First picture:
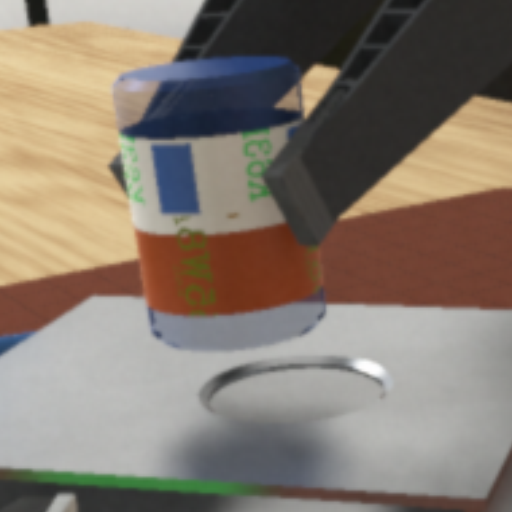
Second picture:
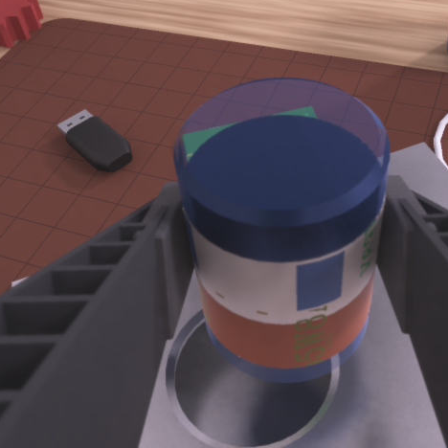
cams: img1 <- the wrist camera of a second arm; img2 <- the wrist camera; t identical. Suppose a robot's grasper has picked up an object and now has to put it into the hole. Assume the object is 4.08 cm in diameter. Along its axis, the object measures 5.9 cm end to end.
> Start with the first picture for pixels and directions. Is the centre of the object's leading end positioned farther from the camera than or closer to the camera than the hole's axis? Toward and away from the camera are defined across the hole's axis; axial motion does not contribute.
Farther
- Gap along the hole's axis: 15.1 mm
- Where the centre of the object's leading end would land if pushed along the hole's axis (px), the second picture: x=289, y=341
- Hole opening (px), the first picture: x=295, y=387
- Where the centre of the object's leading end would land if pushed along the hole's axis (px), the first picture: x=246, y=388
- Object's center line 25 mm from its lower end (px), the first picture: x=225, y=221
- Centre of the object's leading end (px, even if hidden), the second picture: x=286, y=310
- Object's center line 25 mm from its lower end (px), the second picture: x=284, y=249
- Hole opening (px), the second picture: x=251, y=364
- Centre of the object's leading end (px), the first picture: x=240, y=327
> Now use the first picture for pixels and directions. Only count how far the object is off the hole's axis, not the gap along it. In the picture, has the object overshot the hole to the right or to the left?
It has overshot to the left.
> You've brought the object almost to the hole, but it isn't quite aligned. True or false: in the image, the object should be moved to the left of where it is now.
False
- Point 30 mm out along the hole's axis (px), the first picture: x=285, y=264
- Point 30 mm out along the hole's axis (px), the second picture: x=239, y=300
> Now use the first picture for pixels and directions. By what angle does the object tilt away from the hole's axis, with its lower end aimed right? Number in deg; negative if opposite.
+2
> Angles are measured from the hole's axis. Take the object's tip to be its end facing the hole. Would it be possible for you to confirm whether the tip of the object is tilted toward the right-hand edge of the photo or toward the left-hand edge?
It is tilted toward the right-hand edge.
